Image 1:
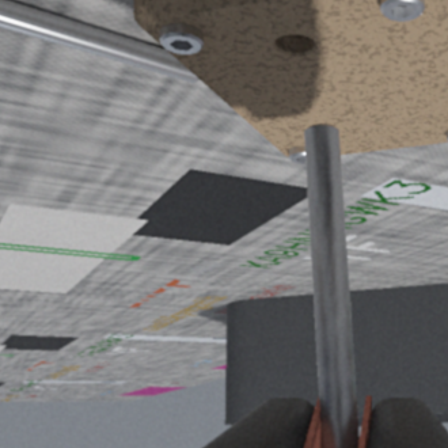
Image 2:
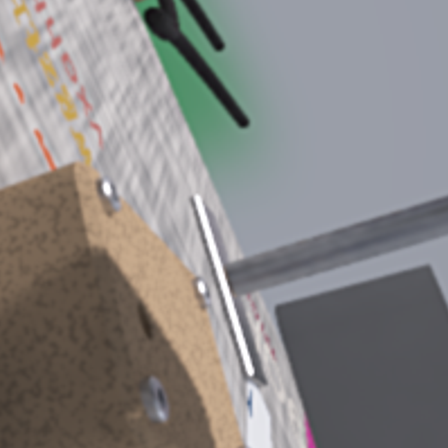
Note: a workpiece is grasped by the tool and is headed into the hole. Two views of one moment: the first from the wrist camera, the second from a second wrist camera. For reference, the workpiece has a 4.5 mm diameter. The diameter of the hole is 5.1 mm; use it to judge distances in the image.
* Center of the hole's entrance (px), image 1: (295, 45)
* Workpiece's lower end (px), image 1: (321, 128)
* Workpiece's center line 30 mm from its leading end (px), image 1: (335, 362)
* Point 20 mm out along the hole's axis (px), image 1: (296, 192)
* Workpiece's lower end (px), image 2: (227, 281)
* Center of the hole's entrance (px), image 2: (145, 320)
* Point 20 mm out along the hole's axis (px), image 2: (299, 278)
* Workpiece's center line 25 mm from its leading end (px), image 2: (432, 219)
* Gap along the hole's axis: 11.3 mm
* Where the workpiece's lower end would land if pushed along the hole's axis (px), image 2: (145, 305)
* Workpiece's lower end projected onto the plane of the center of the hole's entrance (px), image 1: (320, 48)
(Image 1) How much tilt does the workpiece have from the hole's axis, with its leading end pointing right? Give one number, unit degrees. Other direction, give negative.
-3
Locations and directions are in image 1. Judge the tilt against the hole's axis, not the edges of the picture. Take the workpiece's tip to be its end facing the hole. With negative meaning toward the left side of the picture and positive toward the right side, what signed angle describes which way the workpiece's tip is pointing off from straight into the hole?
-3°
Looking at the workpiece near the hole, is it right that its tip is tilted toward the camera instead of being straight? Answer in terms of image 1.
Yes
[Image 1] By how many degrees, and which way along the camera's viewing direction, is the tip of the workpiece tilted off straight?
2° toward the camera
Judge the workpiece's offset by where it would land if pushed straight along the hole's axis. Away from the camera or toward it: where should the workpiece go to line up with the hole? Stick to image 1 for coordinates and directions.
Toward it
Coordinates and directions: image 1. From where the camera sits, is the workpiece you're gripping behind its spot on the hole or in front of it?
Behind
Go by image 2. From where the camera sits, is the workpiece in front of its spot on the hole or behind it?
behind
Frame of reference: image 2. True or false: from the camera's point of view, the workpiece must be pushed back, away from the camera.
False
